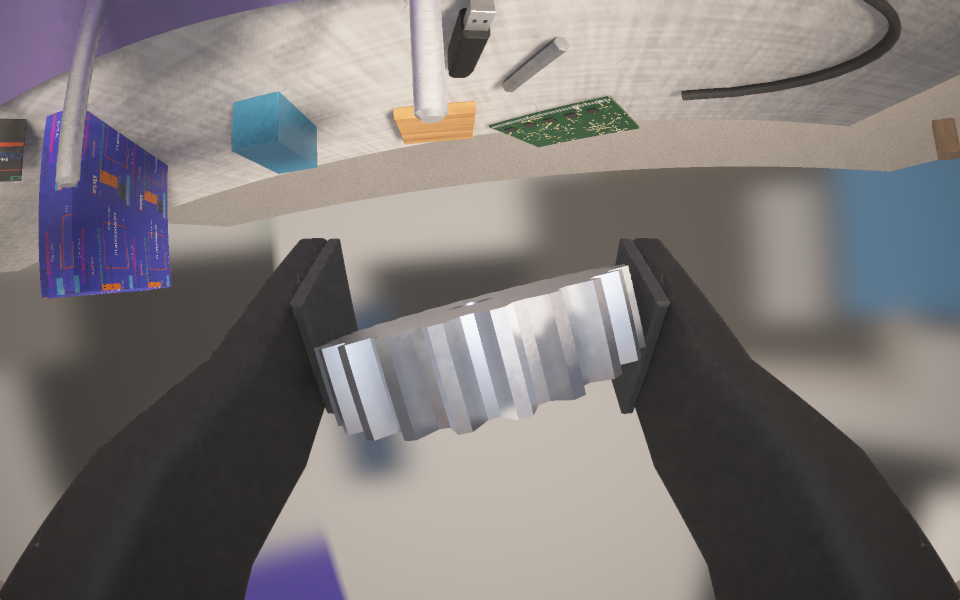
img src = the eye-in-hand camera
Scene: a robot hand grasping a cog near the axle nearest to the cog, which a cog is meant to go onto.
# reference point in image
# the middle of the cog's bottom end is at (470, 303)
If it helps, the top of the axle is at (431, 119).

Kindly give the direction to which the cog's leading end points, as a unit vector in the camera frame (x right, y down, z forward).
[-0.26, -0.97, -0.04]
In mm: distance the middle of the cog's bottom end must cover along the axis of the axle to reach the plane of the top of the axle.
29.0 mm
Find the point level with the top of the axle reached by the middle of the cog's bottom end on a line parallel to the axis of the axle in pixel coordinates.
(455, 119)
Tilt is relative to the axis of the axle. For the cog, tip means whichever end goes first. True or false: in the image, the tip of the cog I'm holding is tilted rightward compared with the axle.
False
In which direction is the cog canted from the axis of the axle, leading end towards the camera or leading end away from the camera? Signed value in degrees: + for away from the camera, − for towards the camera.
2.7
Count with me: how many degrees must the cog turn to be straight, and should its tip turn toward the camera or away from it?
2.7 degrees, toward the camera.
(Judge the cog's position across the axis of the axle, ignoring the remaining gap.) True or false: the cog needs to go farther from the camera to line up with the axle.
False
